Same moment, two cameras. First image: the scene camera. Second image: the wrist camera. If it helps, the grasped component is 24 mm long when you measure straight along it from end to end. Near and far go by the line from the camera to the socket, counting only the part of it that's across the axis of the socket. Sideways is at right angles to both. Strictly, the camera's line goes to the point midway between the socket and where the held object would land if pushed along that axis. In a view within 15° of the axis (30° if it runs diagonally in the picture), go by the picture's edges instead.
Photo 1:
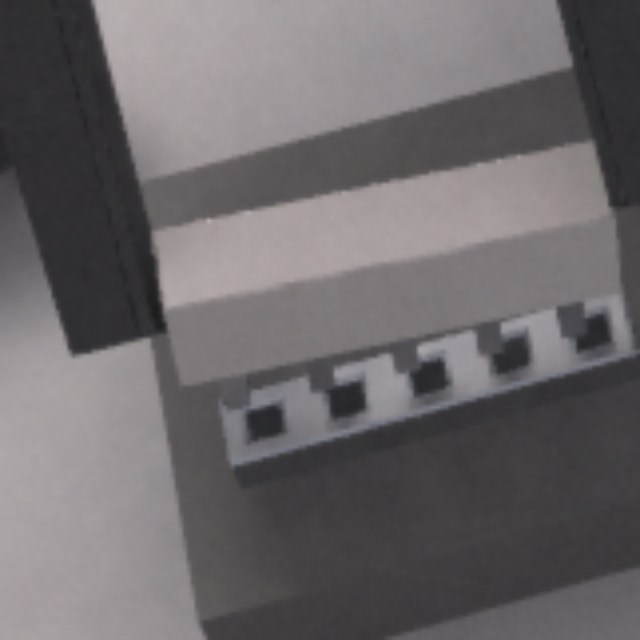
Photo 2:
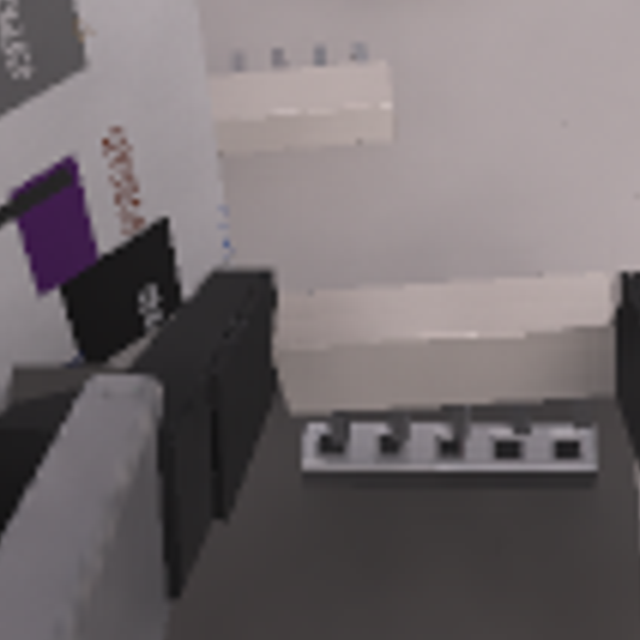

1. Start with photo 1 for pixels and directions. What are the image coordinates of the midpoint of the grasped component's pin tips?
x=406, y=362
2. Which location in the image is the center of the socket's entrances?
x=427, y=374
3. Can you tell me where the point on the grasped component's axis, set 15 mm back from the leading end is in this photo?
x=392, y=277
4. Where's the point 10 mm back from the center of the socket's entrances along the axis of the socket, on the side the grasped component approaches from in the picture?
x=407, y=322
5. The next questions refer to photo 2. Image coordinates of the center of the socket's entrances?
x=449, y=444
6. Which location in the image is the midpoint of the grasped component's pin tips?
x=460, y=430
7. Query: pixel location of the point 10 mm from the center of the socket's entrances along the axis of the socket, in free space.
x=450, y=398
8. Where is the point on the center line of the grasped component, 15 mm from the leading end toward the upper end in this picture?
x=449, y=358
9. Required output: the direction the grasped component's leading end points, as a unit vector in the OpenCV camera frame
[0.13, 0.69, 0.71]
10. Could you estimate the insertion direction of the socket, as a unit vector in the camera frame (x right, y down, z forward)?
[0.01, 0.70, 0.72]
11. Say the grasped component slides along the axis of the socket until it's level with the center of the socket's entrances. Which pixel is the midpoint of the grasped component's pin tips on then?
x=460, y=444
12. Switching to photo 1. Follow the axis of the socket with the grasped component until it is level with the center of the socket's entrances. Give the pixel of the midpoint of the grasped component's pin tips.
x=412, y=378
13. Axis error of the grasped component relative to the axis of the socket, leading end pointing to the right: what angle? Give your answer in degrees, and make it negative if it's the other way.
-6
